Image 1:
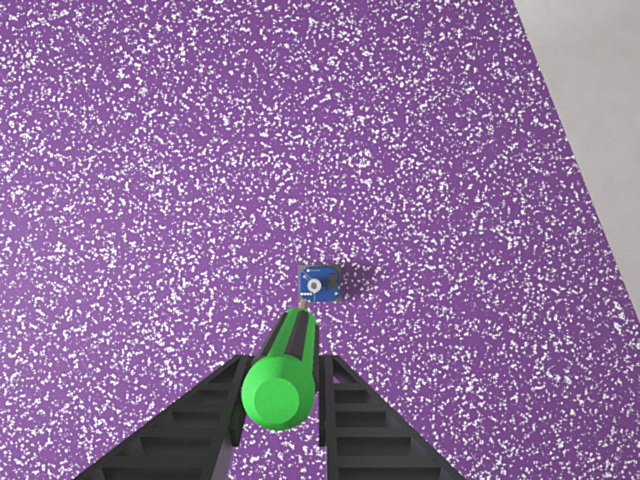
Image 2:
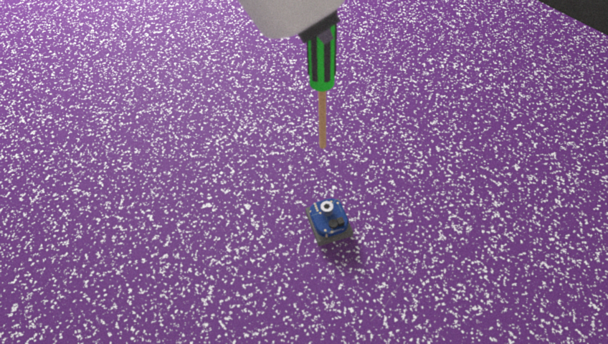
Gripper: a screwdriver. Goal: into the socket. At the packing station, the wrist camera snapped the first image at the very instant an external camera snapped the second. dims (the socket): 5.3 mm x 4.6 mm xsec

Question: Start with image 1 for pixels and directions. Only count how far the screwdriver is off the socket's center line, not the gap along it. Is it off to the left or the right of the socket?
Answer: left
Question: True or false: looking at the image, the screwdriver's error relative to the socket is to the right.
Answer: False
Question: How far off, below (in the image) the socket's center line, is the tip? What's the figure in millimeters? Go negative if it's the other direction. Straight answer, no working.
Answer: +1.6
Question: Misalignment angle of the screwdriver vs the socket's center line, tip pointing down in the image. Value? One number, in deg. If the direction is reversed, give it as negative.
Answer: 0
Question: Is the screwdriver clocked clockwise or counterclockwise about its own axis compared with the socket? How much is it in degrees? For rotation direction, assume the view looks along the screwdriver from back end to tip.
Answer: Unclear from this view: probably between 17 degrees clockwise and 18 degrees counterclockwise. A closer look or another angle would help.
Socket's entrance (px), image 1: (314, 285)
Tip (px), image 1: (304, 302)
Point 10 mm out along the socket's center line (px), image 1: (314, 287)
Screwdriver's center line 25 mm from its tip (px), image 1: (302, 311)
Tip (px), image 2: (322, 146)
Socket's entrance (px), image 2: (326, 206)
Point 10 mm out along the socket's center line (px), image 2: (326, 199)
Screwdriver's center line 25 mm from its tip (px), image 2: (322, 120)
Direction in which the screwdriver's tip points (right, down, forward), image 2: [0.03, 0.62, 0.78]
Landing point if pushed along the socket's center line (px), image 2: (323, 202)
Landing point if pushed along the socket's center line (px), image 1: (308, 287)
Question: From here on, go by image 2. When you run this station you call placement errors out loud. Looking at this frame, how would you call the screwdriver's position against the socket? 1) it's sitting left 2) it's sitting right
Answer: 1
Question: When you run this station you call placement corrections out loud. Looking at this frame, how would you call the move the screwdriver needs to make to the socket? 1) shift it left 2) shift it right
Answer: 2
